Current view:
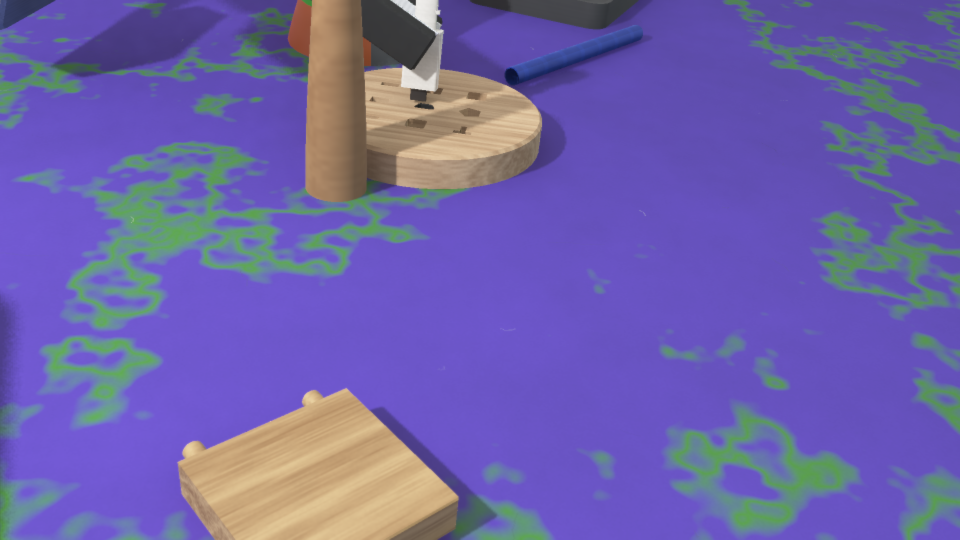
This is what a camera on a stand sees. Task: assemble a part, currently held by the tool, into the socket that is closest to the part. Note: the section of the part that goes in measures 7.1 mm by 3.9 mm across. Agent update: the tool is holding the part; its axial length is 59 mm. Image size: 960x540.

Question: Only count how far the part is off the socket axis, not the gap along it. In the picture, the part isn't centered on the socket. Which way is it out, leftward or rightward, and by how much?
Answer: Leftward, 2.9 mm
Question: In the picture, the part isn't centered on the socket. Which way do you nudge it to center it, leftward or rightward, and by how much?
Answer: Rightward, 2.9 mm
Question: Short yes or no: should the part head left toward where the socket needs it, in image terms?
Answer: No
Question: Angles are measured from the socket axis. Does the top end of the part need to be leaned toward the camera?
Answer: Yes
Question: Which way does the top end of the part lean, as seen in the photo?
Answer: Right
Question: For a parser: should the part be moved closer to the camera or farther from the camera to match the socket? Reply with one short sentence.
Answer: It should be moved closer to the camera.
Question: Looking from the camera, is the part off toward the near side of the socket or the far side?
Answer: Far side
